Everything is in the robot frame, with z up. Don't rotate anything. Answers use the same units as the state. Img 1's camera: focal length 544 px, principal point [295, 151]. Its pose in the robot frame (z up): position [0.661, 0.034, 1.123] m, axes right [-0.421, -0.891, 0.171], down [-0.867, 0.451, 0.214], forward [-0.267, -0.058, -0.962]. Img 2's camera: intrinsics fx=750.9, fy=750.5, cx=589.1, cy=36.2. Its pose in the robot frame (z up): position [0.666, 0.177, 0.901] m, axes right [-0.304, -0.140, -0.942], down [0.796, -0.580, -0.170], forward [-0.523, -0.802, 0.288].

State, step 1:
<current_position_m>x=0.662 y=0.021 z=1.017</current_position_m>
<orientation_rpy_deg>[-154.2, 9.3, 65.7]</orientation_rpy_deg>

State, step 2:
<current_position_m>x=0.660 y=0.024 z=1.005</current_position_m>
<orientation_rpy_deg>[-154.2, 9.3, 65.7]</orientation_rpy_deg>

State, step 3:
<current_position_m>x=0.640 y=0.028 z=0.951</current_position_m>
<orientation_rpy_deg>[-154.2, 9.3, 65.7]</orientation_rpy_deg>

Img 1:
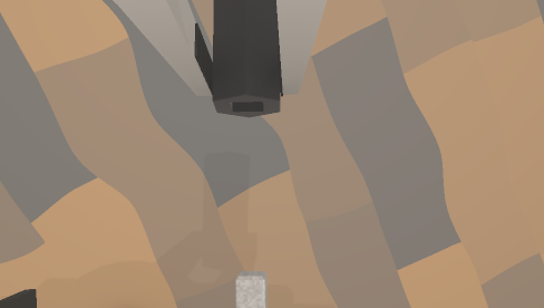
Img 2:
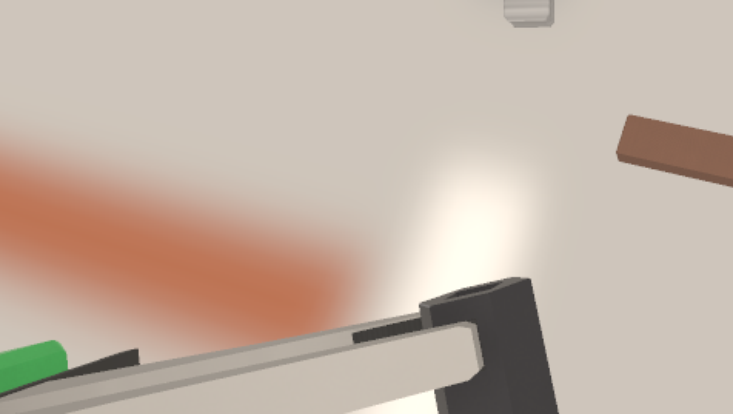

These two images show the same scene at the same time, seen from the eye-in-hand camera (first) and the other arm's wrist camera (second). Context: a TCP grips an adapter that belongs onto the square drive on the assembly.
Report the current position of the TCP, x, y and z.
x=0.640 y=0.028 z=0.951
